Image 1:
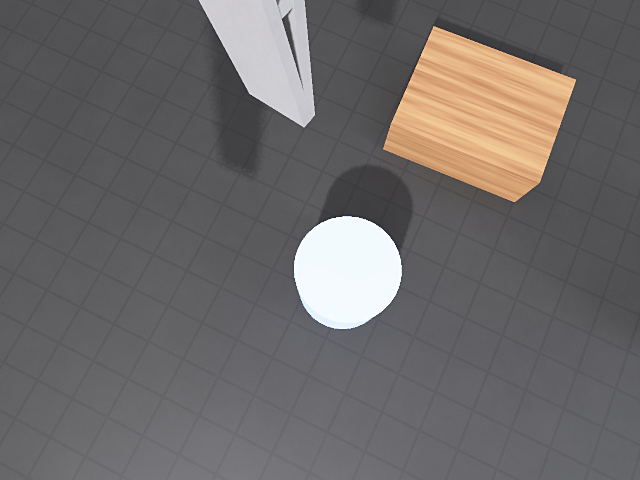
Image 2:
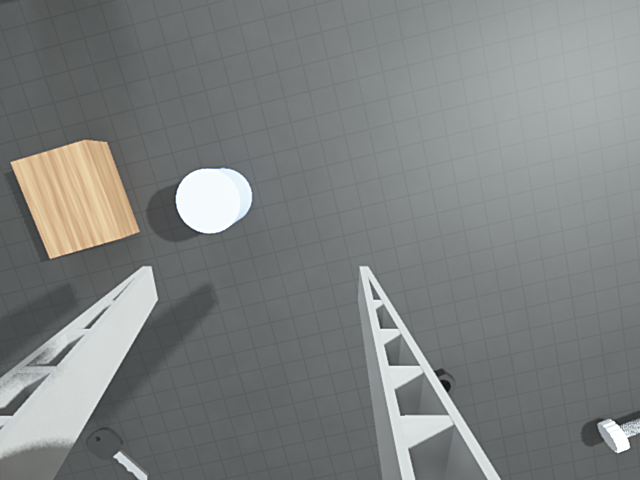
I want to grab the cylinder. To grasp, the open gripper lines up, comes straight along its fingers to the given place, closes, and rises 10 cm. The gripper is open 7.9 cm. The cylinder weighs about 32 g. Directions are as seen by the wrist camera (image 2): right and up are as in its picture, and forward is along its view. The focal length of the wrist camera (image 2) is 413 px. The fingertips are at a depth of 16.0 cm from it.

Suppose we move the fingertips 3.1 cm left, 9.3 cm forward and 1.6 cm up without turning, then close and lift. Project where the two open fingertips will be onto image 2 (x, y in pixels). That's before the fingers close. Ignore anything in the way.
(165, 241) and (294, 241)

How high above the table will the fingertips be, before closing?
1.3 cm

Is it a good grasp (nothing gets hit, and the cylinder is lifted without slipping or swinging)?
No
